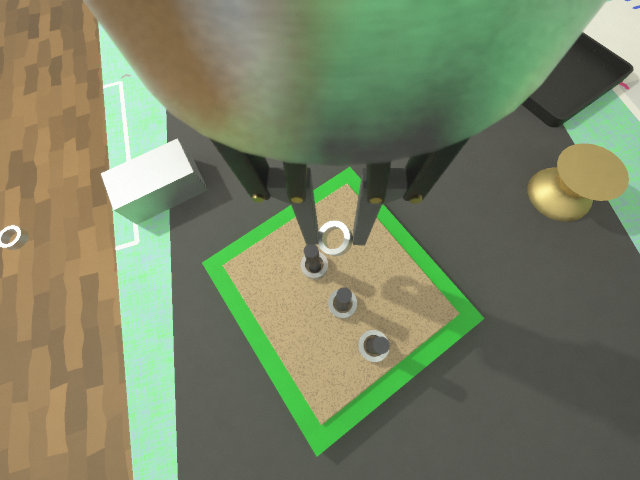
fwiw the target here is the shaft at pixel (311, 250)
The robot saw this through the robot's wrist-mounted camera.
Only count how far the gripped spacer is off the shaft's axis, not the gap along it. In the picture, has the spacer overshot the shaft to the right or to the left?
It has overshot to the right.
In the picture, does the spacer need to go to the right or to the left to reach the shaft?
It needs to go to the left.
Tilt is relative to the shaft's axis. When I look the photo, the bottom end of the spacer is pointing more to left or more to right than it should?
right
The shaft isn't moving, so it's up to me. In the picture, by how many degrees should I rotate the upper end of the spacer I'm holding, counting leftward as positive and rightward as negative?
-21°
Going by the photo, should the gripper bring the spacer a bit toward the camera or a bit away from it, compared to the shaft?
A bit toward the camera, 3 mm.
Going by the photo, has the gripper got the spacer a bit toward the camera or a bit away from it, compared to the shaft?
A bit away from the camera, 3 mm.
